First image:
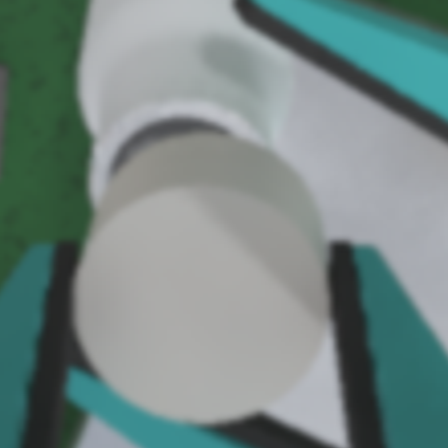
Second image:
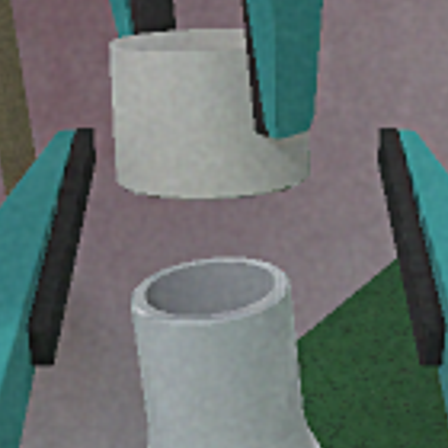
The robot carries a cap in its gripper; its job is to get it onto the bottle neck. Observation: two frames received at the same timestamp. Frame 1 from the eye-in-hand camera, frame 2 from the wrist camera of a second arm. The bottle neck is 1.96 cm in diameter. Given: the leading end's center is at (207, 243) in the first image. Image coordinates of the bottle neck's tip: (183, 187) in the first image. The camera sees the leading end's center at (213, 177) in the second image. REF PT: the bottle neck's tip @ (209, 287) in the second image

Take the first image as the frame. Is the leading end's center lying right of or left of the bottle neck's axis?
Right
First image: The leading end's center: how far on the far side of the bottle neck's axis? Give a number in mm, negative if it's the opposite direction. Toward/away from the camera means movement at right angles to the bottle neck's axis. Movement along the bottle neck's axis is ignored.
-0.8
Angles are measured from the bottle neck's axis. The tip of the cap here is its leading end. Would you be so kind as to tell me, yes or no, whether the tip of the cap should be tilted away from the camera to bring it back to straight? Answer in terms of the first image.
No
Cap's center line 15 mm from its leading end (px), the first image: (201, 302)
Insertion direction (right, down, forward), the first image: [0.00, -0.48, 0.88]
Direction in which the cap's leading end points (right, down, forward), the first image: [0.04, -0.37, 0.93]
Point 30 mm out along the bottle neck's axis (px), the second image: (180, 47)
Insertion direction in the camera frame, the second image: [0.11, 0.95, 0.30]
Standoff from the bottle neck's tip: 14.6 mm
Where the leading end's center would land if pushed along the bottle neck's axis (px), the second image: (226, 291)
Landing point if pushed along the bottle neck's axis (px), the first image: (207, 180)
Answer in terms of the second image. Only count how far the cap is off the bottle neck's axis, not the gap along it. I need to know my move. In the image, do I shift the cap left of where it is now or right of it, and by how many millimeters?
Left of it, 2.0 mm
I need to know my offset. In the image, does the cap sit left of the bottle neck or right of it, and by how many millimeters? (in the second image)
Right of it, 2.0 mm
